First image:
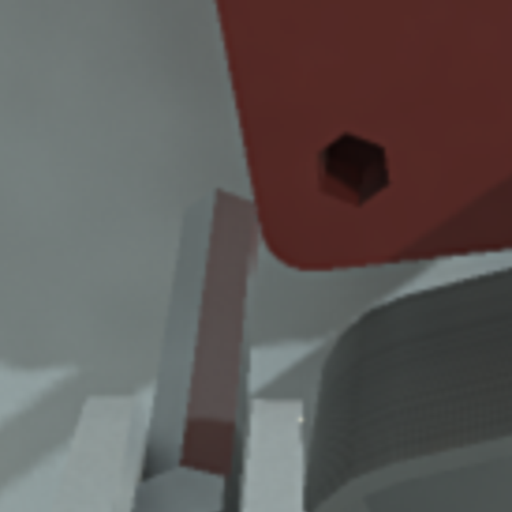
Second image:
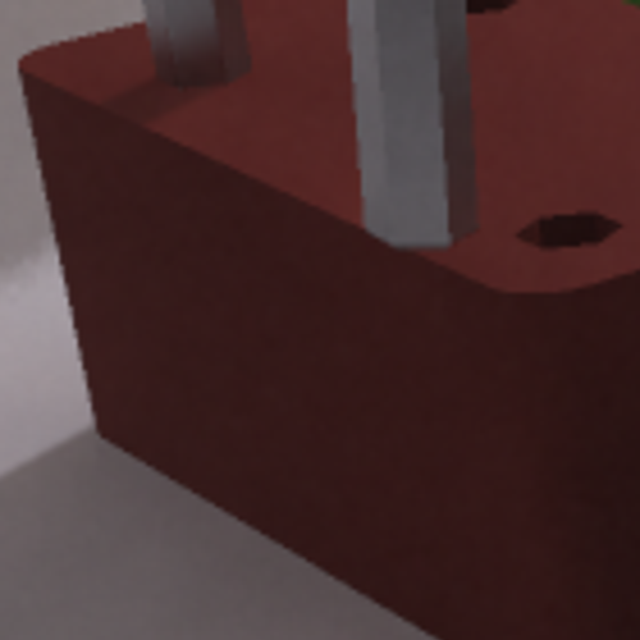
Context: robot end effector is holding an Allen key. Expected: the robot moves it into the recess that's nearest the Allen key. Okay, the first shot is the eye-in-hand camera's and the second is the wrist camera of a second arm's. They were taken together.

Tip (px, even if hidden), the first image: (222, 221)
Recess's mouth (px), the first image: (352, 169)
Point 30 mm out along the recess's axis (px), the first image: (331, 301)
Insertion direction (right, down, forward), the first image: [0.08, -0.42, 0.90]
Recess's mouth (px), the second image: (568, 230)
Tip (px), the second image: (422, 235)
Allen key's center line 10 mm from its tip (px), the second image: (413, 101)
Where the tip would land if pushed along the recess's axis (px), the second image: (430, 285)
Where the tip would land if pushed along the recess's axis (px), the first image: (227, 206)
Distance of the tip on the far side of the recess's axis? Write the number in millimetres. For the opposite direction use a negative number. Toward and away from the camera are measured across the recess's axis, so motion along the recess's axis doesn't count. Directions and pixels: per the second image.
-9
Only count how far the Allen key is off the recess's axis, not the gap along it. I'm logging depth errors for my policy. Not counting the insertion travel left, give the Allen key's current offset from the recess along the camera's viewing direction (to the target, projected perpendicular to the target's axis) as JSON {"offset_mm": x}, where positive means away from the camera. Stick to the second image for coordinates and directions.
{"offset_mm": -9}
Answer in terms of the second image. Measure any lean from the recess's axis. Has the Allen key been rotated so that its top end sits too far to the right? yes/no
yes
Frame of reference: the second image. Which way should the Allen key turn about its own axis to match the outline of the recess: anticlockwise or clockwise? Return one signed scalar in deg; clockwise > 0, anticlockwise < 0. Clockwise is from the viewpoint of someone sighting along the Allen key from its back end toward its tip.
-2.2
